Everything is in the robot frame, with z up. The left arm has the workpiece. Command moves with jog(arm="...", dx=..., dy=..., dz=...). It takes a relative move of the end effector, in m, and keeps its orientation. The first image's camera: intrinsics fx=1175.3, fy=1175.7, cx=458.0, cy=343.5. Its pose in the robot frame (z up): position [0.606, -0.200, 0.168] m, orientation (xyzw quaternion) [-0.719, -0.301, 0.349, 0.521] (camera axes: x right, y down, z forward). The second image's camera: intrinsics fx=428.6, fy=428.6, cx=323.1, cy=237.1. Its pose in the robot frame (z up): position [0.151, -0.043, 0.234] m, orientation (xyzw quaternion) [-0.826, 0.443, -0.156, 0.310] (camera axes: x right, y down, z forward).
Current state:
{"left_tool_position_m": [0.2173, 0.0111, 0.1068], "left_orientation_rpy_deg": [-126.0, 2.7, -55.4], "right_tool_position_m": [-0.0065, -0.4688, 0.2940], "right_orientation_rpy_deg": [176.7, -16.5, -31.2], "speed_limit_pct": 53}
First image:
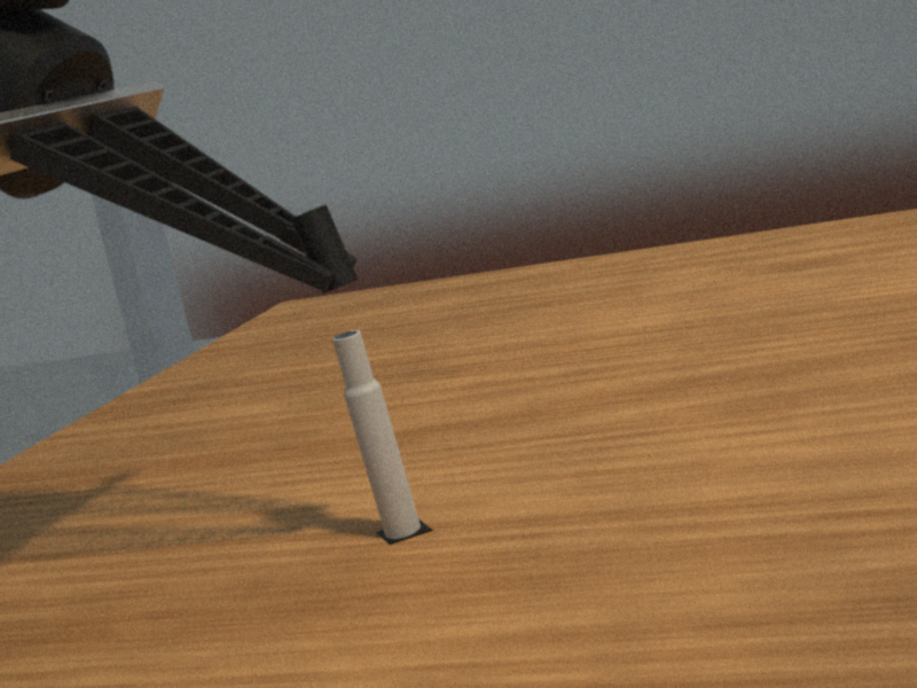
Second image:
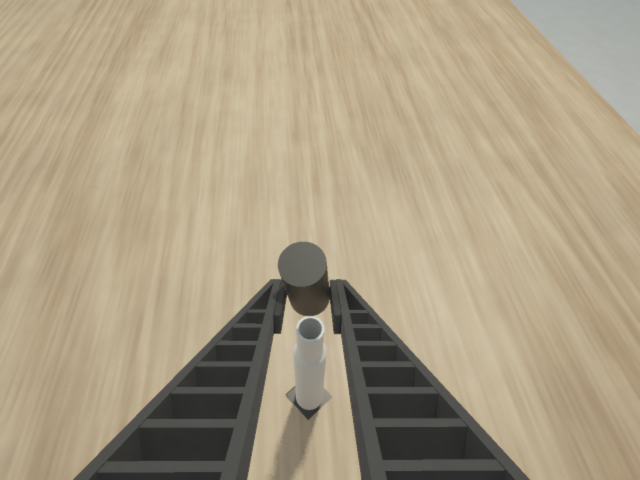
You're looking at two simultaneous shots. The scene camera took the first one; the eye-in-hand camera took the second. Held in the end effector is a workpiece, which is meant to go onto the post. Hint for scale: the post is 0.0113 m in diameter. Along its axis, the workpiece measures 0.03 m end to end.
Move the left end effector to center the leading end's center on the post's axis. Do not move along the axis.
jog(arm="left", dx=-0.0026, dy=-0.0022, dz=-0.0002)
